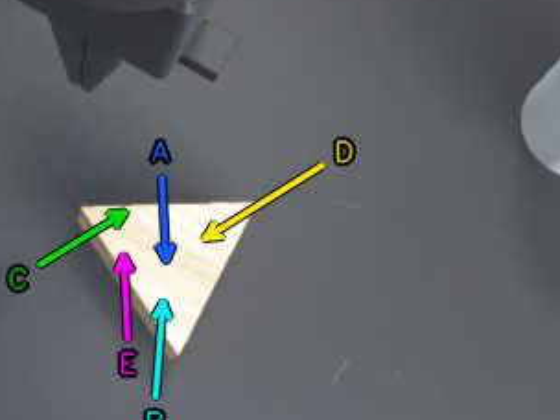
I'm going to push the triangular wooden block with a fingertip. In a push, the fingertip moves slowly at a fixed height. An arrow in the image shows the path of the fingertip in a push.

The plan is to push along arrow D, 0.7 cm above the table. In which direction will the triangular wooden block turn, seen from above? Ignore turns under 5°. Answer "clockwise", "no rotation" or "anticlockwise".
no rotation
